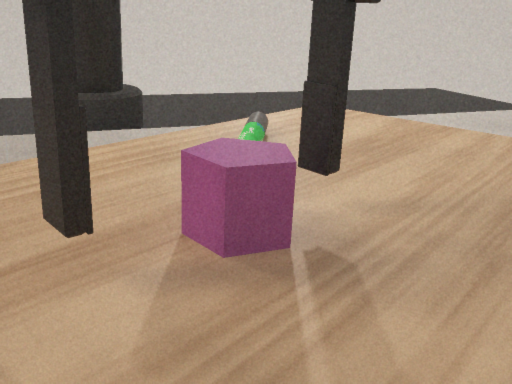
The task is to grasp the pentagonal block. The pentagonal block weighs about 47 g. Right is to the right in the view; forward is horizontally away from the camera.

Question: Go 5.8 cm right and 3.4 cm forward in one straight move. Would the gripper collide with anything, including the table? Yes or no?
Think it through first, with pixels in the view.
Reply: Path of the gripper's tip: (215, 193) to (348, 174)
Height above the table: 2.1 cm to 2.1 cm
After 5.1 cm, a finger hits the pentagonal block at (206, 159).
Answer: Yes
